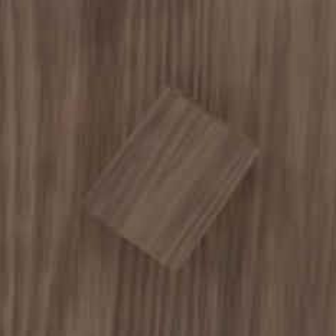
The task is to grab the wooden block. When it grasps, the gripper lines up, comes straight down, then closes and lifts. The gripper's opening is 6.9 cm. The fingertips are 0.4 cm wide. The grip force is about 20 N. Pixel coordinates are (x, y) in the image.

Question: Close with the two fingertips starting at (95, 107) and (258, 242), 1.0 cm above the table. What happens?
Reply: It's held firmly, and lifts cleanly.
